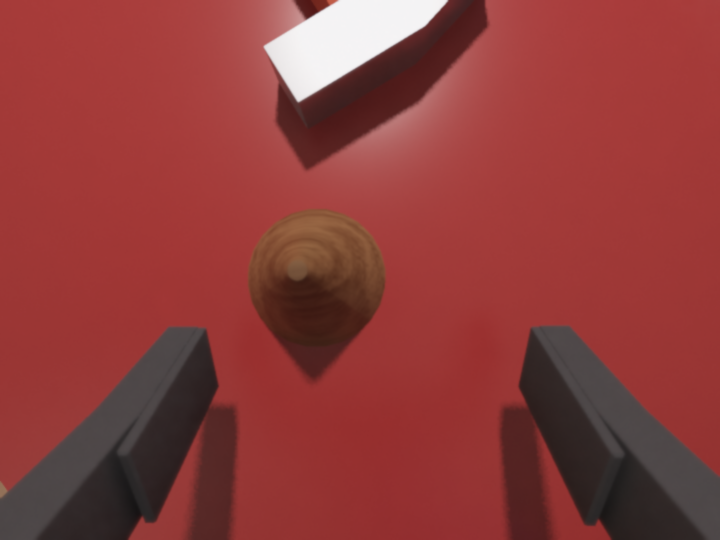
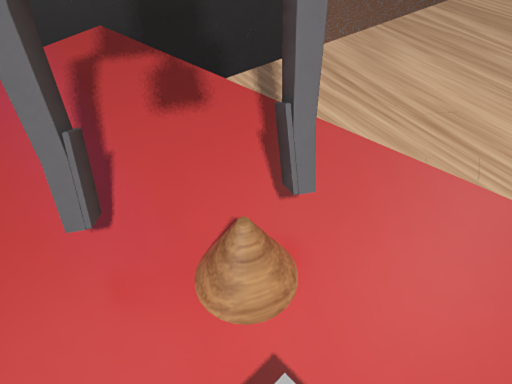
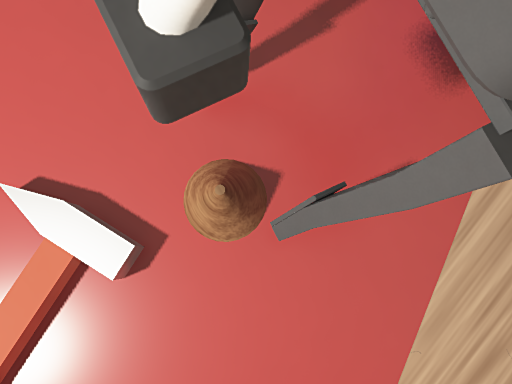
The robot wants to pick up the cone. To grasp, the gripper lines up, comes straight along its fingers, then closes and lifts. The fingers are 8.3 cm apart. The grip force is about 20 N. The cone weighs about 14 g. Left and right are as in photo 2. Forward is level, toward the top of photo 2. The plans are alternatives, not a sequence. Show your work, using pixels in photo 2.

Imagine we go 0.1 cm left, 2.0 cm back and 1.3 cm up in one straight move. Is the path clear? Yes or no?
Path of the gripper's tip: (195, 204) to (183, 221)
Height above the table: 2.7 cm to 4.0 cm
Nothing is in the way.
Answer: Yes

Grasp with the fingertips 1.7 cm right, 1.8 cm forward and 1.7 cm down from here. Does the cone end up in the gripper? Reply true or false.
Open fingertips: (152, 215) and (316, 188)
Their height above the table: 1.0 cm
Way in: clear.
Between the pads: nothing. They close 1.3 cm short of it.
Answer: false
